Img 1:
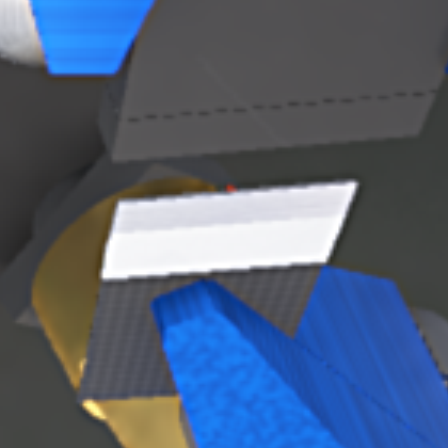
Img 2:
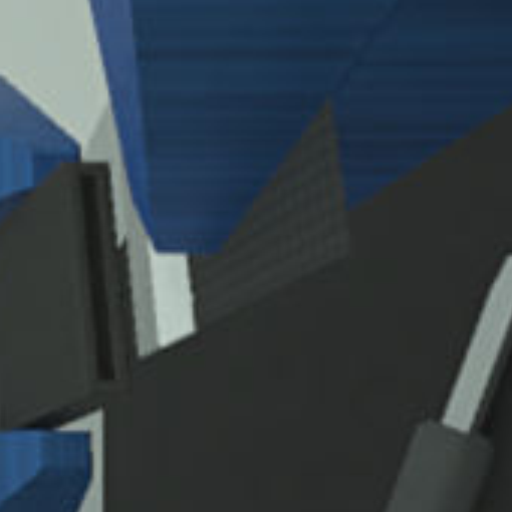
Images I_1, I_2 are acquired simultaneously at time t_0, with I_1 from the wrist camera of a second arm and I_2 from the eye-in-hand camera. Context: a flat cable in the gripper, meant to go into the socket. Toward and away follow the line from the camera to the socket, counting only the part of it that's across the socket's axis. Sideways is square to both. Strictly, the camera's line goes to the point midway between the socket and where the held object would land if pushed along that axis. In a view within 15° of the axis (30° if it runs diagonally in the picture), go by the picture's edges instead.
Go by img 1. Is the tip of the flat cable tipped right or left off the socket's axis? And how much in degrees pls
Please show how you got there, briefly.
Tip at [235, 192]
30 mm back along its center line: [174, 392]
If it were straight, that would be at [174, 392]
The difference has a component of 0.0 px right
At about 11.03 px/mm, that's 0.0 / 11.03 = 0.0 mm
Its back end leans asin(0.0 / 30) = 0° that way
=> 0°
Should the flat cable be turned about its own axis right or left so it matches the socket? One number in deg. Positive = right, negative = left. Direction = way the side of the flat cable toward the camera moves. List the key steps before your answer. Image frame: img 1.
Across its tip, its midline runs from [122, 201] to [350, 182]
Matched to the socket, that would run from [122, 201] to [350, 182]
So it's rolled about 0°
=> 0
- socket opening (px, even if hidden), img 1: [252, 132]
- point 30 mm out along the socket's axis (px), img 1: [186, 351]
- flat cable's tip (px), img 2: [130, 251]
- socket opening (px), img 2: [98, 274]
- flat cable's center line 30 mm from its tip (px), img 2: [326, 113]
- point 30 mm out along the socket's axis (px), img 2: [268, 155]
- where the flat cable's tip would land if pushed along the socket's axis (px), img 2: [98, 273]
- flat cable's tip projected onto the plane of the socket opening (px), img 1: [253, 132]
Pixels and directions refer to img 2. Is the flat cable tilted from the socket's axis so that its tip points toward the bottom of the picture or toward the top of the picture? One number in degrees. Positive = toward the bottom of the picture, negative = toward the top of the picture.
0
